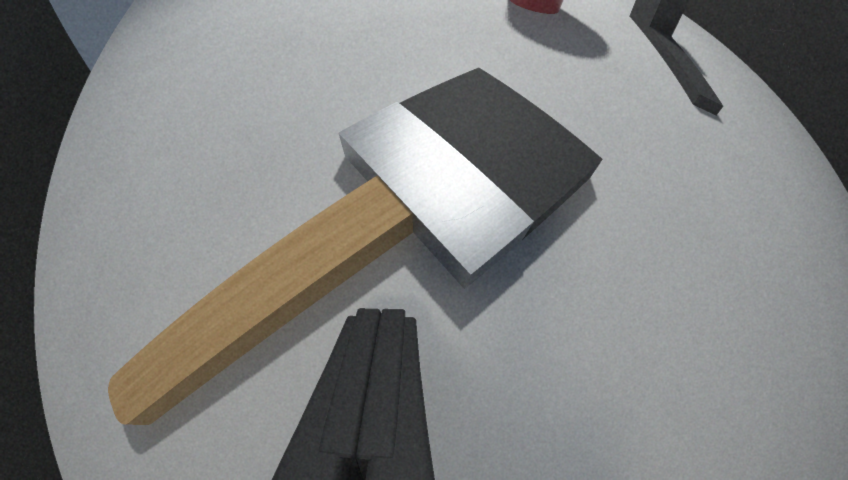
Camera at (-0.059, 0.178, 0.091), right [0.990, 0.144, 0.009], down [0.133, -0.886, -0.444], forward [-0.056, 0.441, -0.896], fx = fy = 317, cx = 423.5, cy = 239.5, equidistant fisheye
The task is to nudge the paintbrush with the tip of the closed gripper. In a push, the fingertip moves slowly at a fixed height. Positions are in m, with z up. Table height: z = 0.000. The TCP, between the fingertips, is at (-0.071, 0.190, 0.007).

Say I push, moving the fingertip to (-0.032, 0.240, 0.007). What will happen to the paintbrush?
It slides, and turns counterclockwise by about 25° (seen from above).
